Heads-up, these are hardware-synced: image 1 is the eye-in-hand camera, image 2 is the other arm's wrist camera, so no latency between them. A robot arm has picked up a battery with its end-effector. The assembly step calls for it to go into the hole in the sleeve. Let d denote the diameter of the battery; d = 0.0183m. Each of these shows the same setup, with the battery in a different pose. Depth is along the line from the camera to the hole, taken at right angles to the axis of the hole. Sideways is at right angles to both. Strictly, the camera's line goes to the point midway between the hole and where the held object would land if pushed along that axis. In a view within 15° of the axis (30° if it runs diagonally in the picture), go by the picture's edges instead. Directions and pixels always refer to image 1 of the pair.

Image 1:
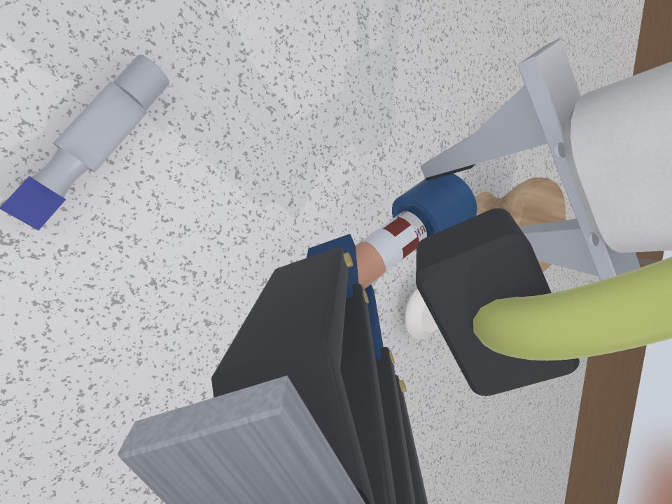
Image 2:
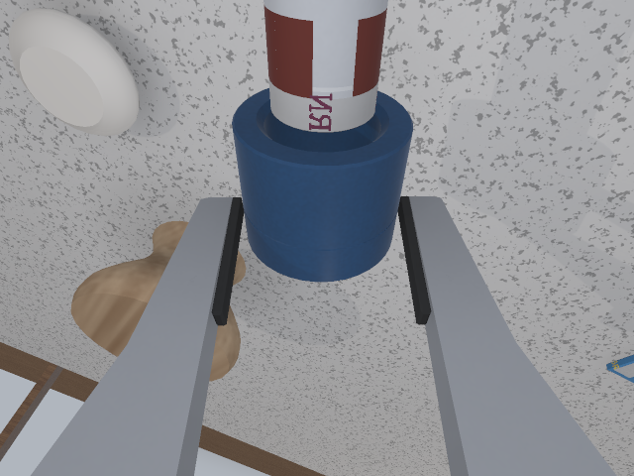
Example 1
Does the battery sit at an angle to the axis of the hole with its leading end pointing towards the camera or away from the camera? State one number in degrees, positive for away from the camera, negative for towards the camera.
0
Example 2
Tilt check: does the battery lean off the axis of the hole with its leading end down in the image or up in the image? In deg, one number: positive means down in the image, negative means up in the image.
0
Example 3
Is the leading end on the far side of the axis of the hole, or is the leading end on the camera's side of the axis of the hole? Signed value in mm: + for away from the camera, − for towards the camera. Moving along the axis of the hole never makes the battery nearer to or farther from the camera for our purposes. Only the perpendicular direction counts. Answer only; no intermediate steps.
0.0

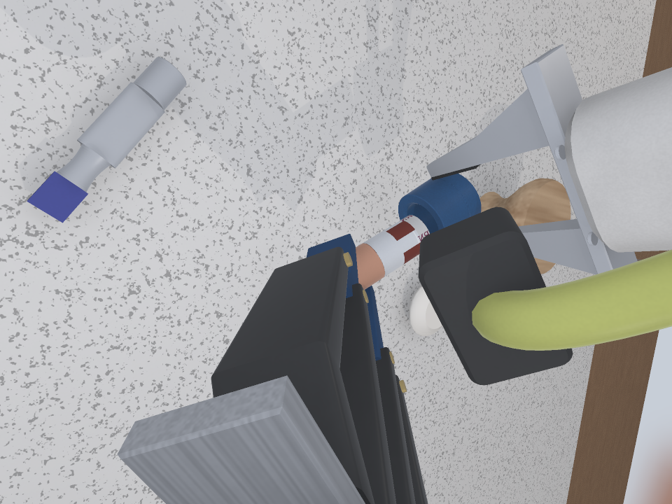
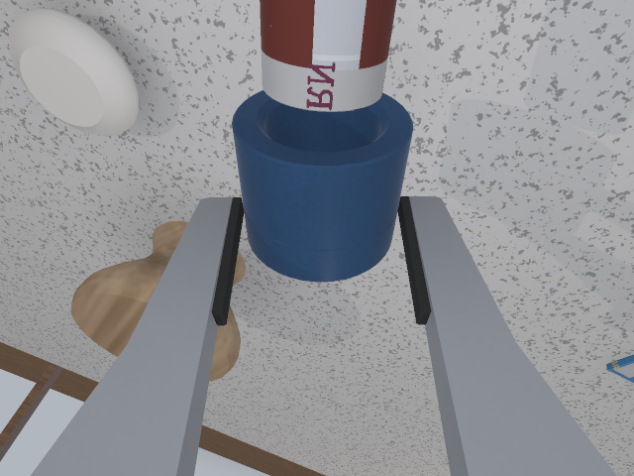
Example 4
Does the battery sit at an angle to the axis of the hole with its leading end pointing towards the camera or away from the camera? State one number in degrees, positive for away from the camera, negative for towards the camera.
-3
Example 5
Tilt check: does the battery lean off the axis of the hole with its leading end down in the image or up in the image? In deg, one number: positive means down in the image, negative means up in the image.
3
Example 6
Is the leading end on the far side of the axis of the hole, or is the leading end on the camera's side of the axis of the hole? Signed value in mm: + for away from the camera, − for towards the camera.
-6.4

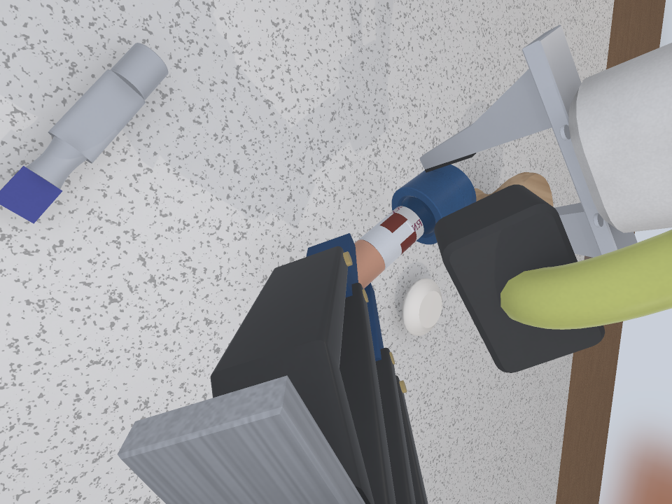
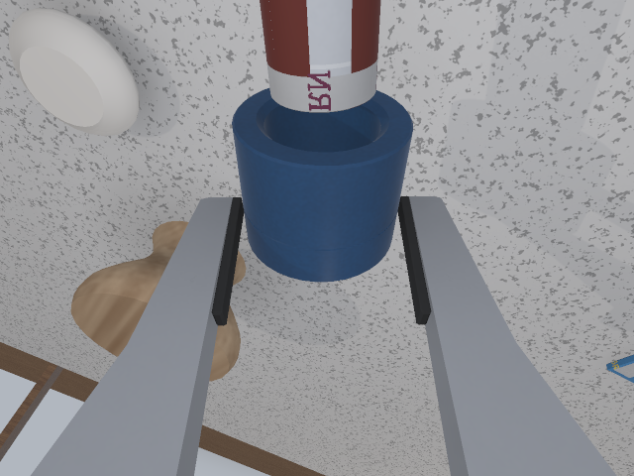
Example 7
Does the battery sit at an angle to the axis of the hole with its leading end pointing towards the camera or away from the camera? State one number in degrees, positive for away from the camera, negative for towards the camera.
-3
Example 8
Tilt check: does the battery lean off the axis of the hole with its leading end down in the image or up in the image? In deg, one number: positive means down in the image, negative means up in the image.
-2
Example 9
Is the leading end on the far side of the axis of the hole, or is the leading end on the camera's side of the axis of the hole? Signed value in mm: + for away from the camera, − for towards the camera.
1.1

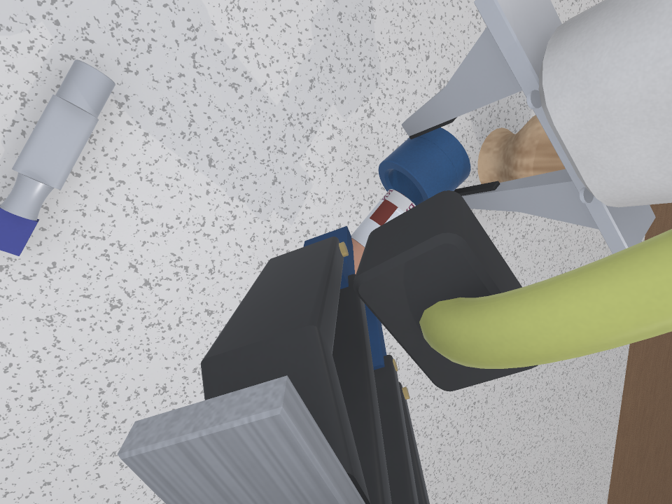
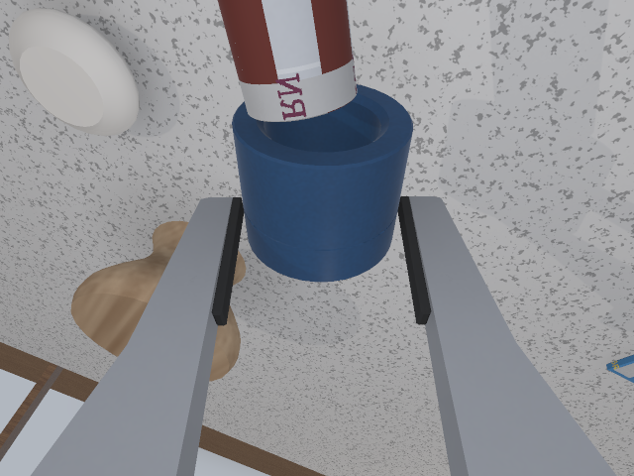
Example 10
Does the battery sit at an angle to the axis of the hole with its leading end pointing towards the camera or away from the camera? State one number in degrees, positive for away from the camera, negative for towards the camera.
-11
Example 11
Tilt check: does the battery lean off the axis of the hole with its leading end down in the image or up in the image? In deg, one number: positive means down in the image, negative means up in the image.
-7
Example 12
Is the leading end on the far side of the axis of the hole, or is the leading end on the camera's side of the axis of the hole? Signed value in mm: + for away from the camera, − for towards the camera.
-2.4
